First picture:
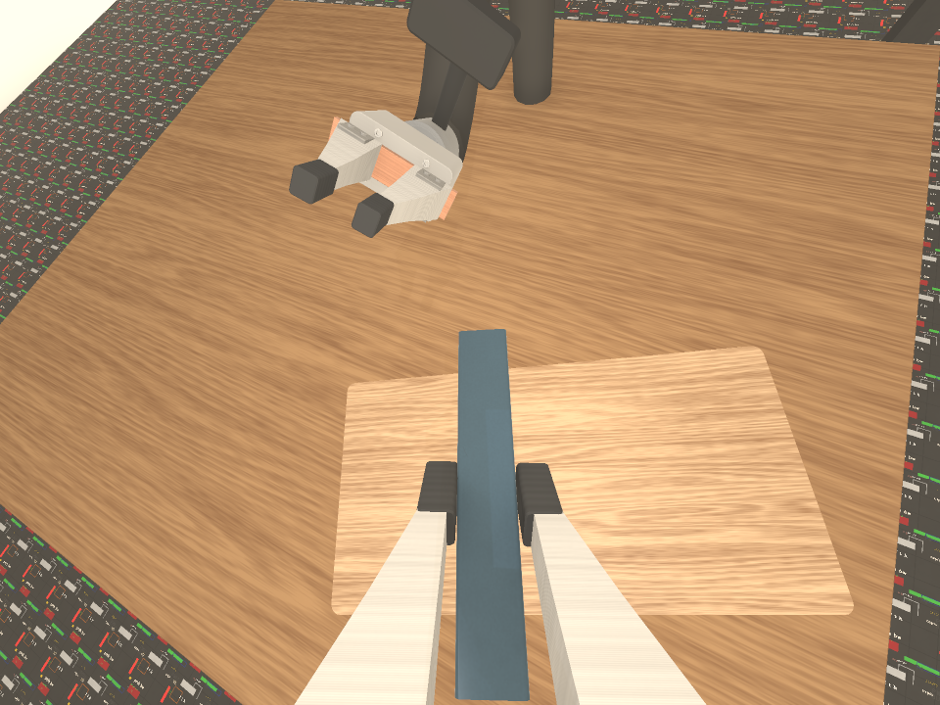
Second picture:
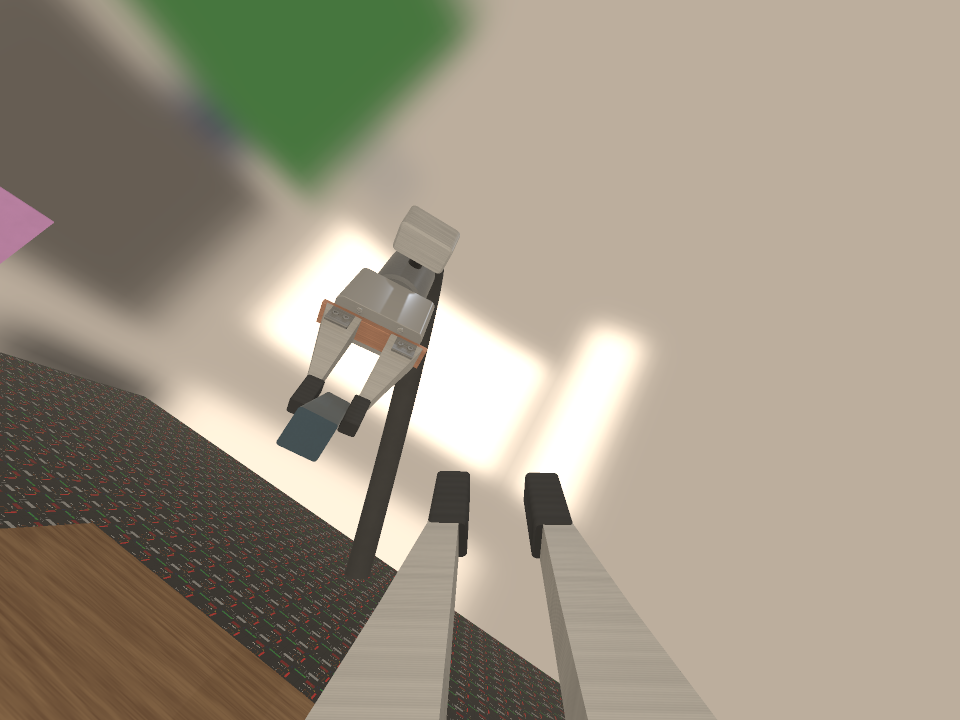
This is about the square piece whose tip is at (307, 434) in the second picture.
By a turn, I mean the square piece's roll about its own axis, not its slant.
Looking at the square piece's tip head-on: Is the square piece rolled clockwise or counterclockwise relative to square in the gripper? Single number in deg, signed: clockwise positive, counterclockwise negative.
5
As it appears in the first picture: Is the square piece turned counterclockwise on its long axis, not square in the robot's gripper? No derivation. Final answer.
Yes
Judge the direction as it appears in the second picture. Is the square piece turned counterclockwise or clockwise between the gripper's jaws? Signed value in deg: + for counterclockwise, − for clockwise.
-5
